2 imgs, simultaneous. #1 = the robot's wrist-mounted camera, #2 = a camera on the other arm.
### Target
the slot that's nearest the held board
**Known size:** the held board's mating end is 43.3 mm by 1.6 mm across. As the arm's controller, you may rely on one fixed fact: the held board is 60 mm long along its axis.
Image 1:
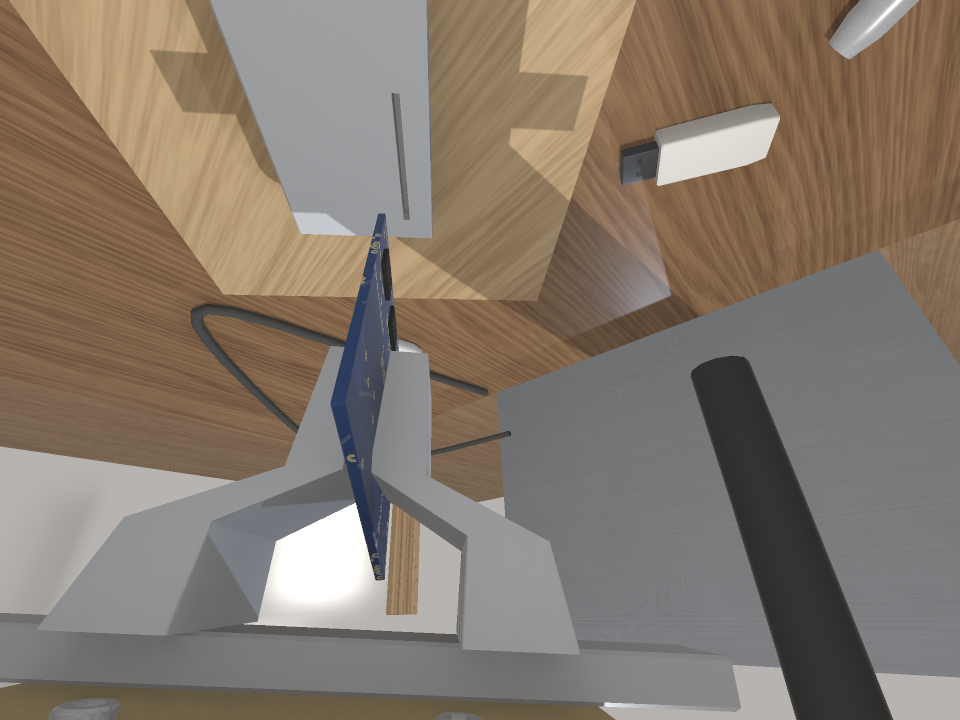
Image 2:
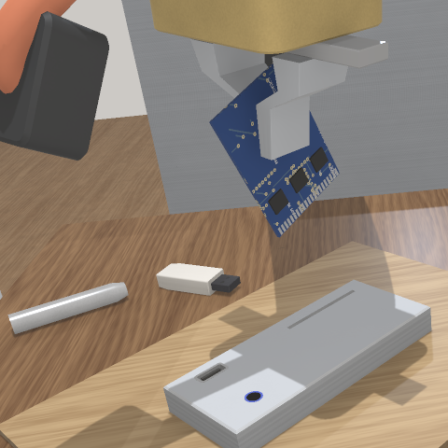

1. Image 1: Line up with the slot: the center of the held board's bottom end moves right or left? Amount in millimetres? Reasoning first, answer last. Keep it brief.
Leading end at [390, 298], slot at [401, 165]
Gap along the axis ≈ 53.1 mm
Pushed straight in, it lands at [401, 165]
Its miss has a component of 0.0 px right
Scale that way ≈ 3.23 px/mm
Offset = 0.0 / 3.23 = 0.0 mm
Answer: 0.0 mm
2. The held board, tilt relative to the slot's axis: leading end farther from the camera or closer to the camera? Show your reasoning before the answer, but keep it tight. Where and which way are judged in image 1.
If it were straight, the held board would be seen about 52° from end-on
It's seen about 31° from end-on
Its rear end leans 52 - 31 = 21° closer to the camera, so its leading end points farther from the camera
Answer: Farther
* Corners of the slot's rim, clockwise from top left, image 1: [391, 93], [399, 93], [409, 220], [403, 219]
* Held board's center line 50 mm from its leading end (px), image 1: [371, 454]
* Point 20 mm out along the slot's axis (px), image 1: [398, 208]
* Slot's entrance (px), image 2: [322, 308]
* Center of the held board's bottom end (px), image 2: [309, 204]
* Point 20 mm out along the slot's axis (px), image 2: [317, 271]
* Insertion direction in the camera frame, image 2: [0.10, 0.86, 0.49]
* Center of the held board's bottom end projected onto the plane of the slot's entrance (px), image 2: [322, 308]
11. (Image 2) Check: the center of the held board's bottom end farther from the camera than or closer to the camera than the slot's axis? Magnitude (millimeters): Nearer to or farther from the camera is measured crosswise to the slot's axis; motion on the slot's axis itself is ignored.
0.0 mm
